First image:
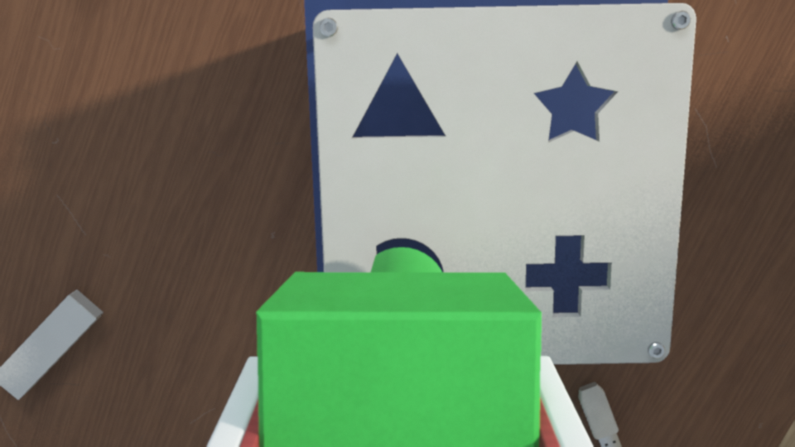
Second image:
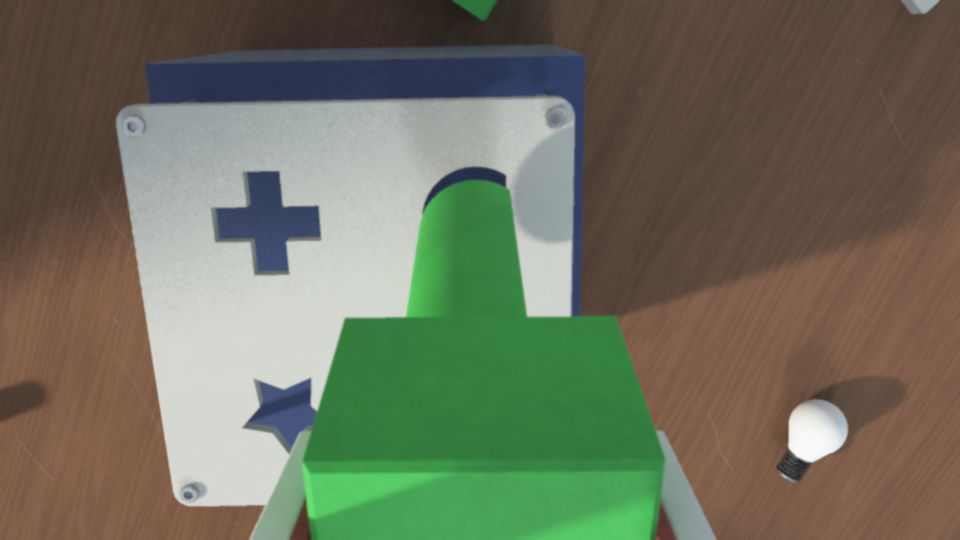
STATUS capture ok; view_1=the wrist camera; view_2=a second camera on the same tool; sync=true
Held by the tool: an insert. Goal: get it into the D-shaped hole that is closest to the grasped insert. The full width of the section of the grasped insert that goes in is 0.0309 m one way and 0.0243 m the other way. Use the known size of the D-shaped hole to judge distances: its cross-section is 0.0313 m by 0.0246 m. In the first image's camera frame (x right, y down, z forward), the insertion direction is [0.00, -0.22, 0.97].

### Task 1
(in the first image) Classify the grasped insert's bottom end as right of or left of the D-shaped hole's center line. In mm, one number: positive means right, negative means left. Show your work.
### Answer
Tip at (401, 292), D-shaped hole at (401, 279)
Gap along the axis ≈ 14.3 mm
Pushed straight in, it lands at (401, 279)
Its miss has a component of 0.2 px left
Scale that way ≈ 2.77 px/mm
Offset = 0.2 / 2.77 = 0.1 mm
So: -0.1

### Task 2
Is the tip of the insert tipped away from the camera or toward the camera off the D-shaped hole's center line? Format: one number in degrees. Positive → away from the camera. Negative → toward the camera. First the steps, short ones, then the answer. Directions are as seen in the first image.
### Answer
If it were straight, the insert would be seen about 19° from end-on
It's seen about 11° from end-on
Its tail end leans 19 - 11 = 8° toward the camera, so its tip points away from the camera
So: 8

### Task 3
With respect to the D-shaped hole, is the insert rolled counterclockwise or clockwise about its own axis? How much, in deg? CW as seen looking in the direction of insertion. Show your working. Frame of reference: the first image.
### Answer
Across its tip, its midline runs from (367, 292) to (435, 292)
Matched to the D-shaped hole, that would run from (367, 292) to (435, 291)
So it's rolled about 1° clockwise
So: Clockwise, 1°
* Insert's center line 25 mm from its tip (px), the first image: (401, 308)
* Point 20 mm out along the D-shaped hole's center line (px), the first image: (401, 298)
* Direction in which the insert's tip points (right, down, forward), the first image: [0.01, -0.09, 1.00]
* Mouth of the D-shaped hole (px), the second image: (476, 220)
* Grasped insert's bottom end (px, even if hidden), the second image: (476, 233)
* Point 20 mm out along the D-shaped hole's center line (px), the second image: (476, 238)
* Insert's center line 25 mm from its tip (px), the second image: (477, 273)
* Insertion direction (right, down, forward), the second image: [0.00, -0.30, 0.95]
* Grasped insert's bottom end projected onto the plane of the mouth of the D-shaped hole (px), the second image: (476, 220)
